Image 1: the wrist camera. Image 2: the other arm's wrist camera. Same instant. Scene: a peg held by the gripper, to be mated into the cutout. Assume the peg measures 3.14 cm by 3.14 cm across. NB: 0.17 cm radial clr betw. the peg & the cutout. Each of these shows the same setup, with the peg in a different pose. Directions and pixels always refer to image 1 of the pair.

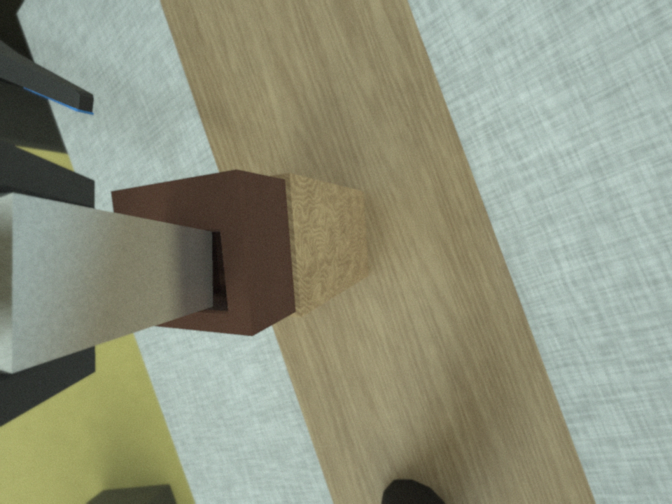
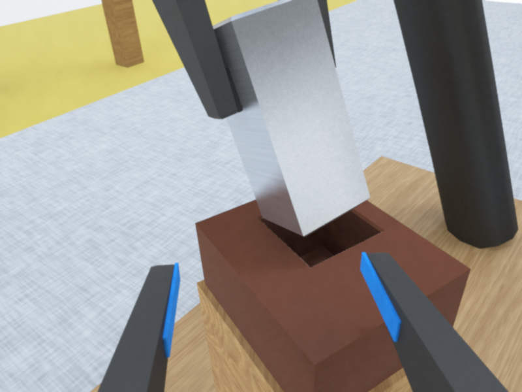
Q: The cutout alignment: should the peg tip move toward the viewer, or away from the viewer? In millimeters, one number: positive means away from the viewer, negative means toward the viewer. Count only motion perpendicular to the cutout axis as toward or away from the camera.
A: 0
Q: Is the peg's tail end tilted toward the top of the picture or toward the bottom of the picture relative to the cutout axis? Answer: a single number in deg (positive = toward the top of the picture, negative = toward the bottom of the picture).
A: 4
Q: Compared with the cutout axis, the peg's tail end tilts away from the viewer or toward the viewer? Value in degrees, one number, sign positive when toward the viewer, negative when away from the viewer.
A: 21
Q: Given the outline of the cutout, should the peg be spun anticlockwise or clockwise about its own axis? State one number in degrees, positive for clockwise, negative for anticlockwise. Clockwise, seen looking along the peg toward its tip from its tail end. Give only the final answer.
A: -1
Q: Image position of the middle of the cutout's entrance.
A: [192, 272]
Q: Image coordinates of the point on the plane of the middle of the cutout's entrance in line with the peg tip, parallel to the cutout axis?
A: [192, 267]
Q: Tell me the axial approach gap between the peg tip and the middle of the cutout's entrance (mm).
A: 8 mm

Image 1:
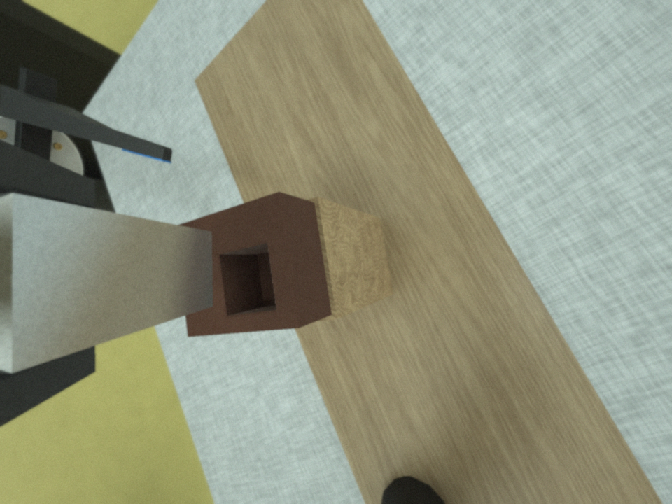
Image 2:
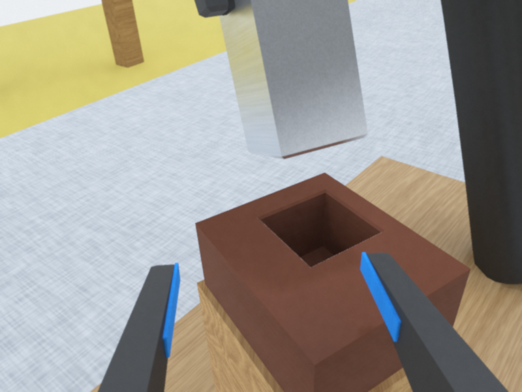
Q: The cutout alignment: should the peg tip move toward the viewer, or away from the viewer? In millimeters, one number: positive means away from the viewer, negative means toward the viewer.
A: -1
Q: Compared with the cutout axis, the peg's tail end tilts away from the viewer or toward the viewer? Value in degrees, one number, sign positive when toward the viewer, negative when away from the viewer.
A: 23
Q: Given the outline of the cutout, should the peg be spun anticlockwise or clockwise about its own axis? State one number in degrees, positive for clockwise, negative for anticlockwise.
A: -8
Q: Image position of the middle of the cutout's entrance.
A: [244, 280]
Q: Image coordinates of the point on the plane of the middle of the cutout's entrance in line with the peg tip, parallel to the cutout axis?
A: [242, 266]
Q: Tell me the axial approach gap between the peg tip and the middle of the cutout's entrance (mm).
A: 38 mm

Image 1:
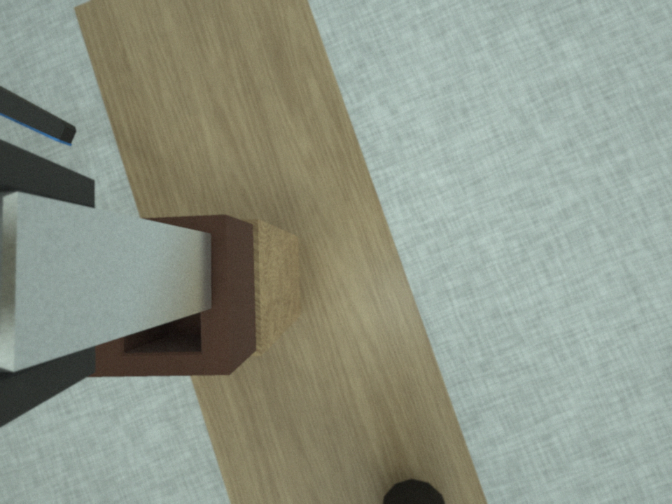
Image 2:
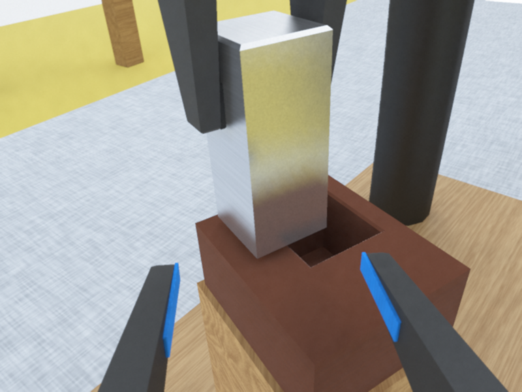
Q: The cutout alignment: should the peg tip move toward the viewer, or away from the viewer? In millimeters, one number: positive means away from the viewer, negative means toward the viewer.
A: 11
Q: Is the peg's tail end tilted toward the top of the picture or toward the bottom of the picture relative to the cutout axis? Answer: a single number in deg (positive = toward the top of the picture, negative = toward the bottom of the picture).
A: 0
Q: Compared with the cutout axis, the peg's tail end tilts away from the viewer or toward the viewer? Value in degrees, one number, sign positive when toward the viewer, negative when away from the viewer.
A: 1
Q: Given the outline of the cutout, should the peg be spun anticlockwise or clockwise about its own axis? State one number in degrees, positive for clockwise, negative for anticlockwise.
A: -1
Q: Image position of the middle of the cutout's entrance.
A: [160, 312]
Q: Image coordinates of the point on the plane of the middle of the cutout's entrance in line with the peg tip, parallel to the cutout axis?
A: [179, 271]
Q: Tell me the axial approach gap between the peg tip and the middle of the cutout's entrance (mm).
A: 2 mm

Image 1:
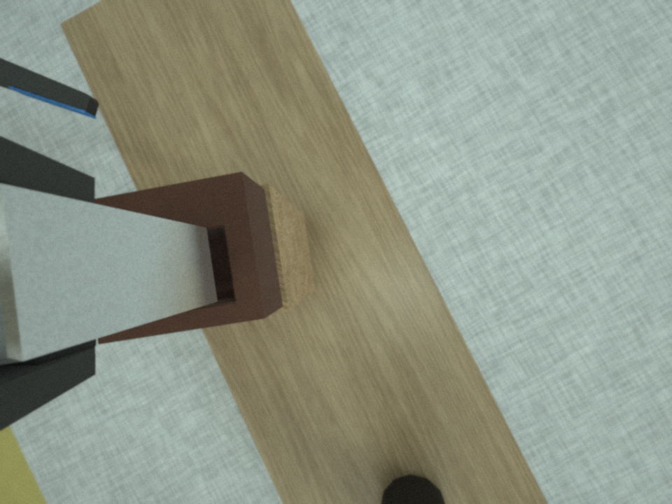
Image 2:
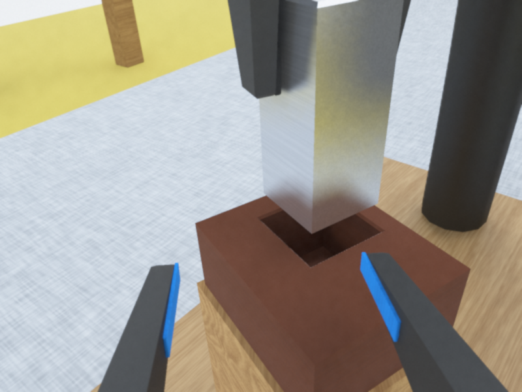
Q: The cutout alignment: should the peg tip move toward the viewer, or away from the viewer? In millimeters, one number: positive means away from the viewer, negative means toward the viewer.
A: 0
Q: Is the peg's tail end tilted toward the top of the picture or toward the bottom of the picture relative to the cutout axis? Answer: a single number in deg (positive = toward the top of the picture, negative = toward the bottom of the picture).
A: 0
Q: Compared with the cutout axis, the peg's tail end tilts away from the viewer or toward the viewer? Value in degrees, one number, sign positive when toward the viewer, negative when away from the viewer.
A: 0
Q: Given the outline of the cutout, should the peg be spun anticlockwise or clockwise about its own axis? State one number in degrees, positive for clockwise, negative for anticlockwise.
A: 0
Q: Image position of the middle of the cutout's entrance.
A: [192, 270]
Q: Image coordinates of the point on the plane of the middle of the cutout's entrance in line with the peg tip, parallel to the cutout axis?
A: [192, 269]
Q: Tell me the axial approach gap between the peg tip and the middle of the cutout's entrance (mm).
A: 12 mm
